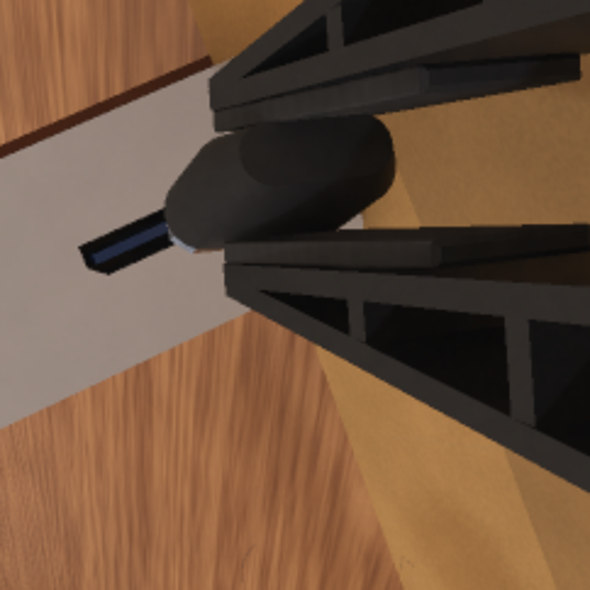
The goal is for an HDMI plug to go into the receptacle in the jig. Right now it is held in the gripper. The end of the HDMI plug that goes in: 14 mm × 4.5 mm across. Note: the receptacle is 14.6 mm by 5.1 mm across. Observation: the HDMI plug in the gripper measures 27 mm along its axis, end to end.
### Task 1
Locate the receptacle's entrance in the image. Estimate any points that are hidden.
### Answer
[134, 242]
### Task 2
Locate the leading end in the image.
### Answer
[231, 229]
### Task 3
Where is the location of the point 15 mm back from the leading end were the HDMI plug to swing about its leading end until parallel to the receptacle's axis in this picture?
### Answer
[297, 219]
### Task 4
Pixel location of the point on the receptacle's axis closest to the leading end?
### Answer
[232, 227]
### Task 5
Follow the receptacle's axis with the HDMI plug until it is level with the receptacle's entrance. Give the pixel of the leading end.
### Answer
[134, 243]
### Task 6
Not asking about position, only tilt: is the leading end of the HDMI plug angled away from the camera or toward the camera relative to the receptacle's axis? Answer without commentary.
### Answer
Away
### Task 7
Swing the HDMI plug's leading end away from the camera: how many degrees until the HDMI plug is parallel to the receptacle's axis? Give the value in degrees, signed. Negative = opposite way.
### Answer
-6
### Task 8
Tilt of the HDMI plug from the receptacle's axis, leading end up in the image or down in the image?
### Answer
Down
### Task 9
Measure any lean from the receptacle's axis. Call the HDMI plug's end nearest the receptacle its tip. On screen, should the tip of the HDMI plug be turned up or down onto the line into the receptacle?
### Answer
up
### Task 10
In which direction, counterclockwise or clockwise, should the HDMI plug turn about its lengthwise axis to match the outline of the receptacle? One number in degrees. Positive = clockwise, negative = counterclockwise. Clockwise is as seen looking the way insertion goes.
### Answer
-18
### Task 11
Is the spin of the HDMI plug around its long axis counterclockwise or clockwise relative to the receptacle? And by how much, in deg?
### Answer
Clockwise, 18 degrees
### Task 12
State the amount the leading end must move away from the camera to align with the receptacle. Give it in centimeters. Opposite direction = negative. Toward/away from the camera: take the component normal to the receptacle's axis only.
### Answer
0.0
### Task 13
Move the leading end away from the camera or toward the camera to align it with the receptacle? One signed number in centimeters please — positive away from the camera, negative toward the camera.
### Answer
0.0
